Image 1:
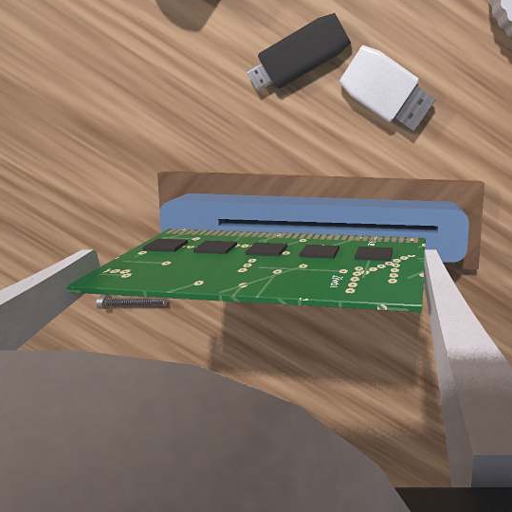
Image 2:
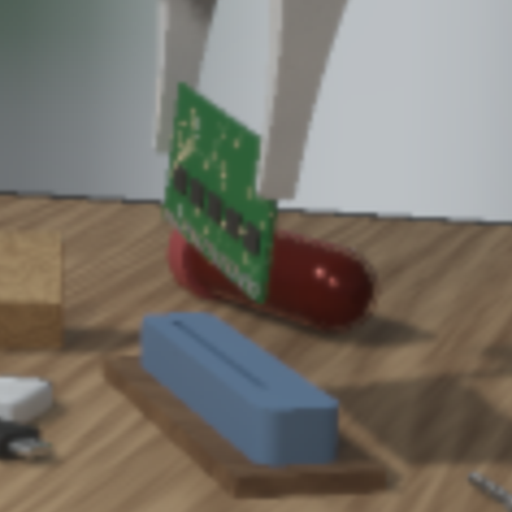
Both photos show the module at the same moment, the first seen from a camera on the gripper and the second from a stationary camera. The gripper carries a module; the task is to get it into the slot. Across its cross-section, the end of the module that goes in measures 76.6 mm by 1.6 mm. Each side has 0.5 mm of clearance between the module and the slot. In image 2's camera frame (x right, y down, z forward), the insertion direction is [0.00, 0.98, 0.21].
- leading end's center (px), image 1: (293, 235)
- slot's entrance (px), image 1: (328, 225)
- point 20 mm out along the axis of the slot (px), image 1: (317, 244)
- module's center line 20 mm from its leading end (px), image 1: (264, 266)
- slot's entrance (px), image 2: (217, 352)
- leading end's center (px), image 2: (210, 258)
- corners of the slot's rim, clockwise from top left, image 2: (172, 322), (181, 322), (269, 387), (258, 387)
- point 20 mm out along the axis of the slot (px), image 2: (219, 271)
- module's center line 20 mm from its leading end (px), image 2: (221, 176)
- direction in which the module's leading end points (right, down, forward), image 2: [-0.10, 0.95, 0.28]
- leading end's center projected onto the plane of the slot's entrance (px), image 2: (208, 358)
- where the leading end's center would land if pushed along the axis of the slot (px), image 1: (310, 214)
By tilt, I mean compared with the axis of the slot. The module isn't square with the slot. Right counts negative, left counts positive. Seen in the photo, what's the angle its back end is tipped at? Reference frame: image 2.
-6°
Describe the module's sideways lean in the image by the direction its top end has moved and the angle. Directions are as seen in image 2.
Right, 6°
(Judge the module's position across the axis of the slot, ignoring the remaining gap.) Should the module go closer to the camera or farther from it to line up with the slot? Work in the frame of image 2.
Farther
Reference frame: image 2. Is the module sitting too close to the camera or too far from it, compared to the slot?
Too close
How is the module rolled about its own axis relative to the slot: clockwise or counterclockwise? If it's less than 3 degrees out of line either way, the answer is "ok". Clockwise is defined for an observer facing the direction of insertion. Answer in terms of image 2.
ok
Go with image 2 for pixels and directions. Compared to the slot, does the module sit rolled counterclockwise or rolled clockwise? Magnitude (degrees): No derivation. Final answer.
counterclockwise, 2 degrees
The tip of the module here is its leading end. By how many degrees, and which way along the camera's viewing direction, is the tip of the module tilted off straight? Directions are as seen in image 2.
4° away from the camera
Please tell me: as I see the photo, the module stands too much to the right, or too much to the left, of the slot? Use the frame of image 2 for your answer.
Too much to the left
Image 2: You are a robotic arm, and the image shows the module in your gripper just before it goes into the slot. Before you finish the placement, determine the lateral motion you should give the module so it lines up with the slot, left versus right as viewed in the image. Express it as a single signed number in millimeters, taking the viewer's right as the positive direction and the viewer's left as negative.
+2.2 mm
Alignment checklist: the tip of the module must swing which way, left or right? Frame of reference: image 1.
left
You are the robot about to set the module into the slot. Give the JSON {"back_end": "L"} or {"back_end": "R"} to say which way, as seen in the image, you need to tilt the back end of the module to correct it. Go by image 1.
{"back_end": "R"}
